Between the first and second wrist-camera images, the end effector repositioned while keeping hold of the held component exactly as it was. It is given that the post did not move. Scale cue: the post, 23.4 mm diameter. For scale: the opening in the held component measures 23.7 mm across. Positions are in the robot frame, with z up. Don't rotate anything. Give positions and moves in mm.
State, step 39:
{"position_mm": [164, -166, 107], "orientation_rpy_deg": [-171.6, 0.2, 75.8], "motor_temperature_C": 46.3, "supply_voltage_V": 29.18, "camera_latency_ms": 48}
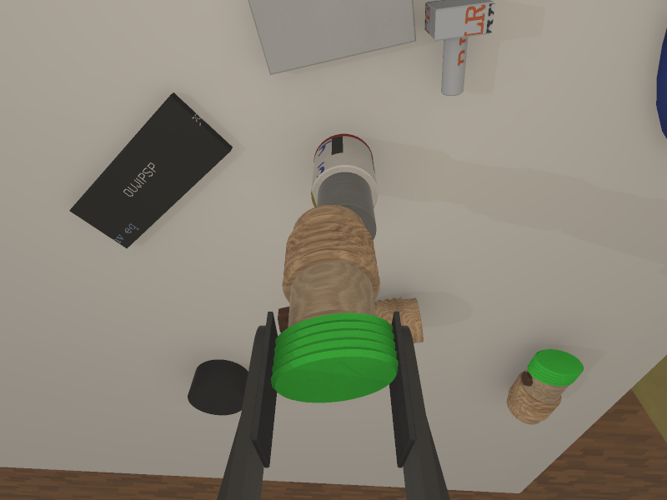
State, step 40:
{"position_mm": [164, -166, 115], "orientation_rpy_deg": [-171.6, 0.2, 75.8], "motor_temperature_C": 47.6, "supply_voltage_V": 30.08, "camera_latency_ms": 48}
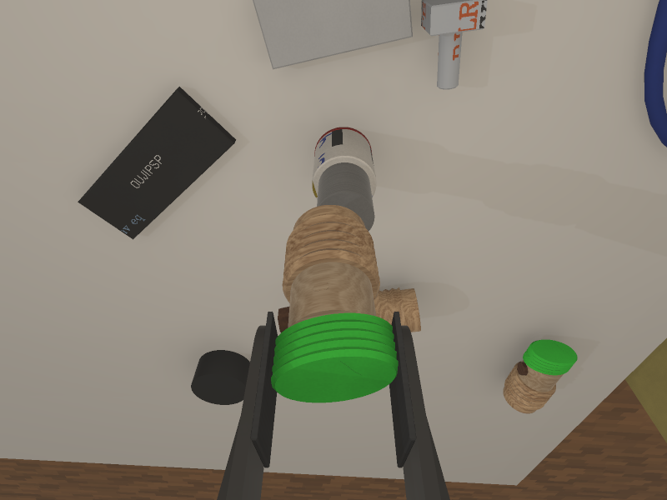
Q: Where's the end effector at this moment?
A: [164, -166, 115]
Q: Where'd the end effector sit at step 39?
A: [164, -166, 107]
